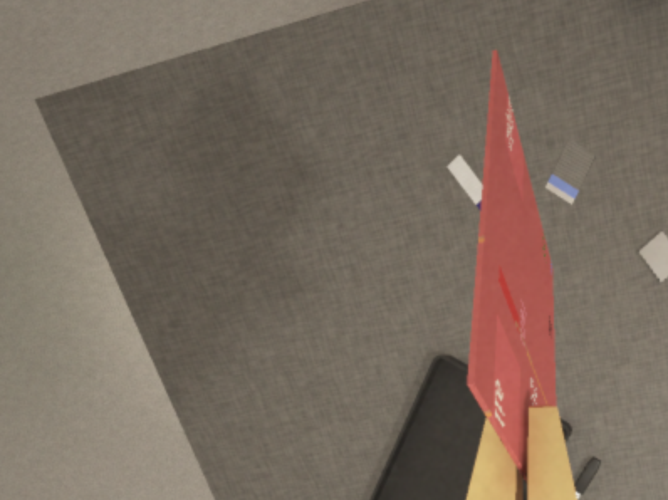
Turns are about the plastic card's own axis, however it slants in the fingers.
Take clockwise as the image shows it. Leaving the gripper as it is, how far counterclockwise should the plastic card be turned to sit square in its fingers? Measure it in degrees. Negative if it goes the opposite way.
-8
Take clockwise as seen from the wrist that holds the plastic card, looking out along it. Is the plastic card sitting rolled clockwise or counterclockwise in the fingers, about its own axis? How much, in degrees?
8° counterclockwise
